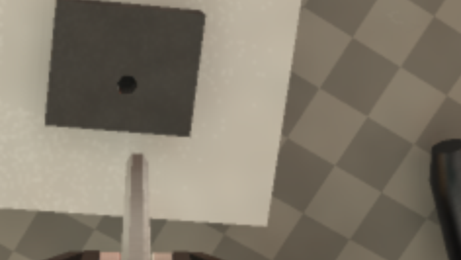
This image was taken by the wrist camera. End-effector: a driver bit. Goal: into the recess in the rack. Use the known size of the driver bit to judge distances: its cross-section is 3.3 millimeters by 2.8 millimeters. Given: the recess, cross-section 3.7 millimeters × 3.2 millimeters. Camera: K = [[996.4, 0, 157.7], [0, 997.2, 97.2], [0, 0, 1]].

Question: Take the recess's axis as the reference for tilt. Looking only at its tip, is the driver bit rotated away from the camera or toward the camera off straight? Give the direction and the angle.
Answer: Away from the camera, 4°
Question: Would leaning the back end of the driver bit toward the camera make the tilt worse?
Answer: Yes
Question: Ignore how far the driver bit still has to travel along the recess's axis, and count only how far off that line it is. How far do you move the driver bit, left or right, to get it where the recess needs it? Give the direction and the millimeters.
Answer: 2.1 mm right
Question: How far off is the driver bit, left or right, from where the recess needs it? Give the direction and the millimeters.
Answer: 2.1 mm left
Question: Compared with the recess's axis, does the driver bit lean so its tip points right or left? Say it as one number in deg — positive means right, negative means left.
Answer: +4
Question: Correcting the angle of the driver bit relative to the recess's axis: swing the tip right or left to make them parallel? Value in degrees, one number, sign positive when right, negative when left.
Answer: -4
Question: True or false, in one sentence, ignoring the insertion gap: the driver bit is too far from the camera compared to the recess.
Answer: True, it is too far from the camera.
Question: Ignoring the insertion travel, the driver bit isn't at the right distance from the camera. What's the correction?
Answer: Bring it closer to the camera.
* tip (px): (137, 161)
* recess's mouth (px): (127, 85)
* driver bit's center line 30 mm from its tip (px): (136, 230)
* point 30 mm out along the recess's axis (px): (142, 133)
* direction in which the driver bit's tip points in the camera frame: [-0.02, -0.21, 0.98]
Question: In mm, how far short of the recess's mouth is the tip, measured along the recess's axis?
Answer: Hard to tell from nearly end-on: probably 25 to 44 mm. A side view would help.
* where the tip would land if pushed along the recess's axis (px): (120, 101)
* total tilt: 6°
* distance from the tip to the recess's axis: 3.4 mm
